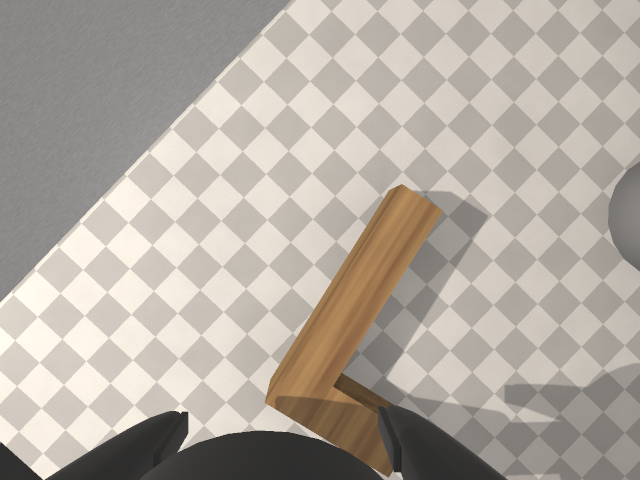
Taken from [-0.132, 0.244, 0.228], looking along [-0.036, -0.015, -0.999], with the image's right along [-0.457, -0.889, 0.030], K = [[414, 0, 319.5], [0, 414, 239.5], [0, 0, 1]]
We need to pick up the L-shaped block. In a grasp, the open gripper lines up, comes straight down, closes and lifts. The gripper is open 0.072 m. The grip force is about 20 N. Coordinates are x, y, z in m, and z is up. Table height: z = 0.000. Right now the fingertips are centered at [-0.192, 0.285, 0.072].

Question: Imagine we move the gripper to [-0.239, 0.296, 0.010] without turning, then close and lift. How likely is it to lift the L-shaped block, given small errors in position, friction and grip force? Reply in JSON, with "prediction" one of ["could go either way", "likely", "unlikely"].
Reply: {"prediction": "unlikely"}

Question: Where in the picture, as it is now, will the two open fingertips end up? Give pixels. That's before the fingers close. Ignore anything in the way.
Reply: [245, 453] and [379, 449]

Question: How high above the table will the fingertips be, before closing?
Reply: 0.010 m

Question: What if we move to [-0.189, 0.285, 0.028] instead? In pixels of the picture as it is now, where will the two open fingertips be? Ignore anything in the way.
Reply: [211, 374] and [359, 371]

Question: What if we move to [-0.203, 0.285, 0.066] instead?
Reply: [205, 438] and [387, 433]

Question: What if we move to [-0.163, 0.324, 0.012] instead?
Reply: [128, 355] and [267, 352]

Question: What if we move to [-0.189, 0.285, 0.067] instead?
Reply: [188, 410] and [372, 405]

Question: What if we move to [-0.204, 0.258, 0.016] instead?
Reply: [276, 368] and [415, 365]
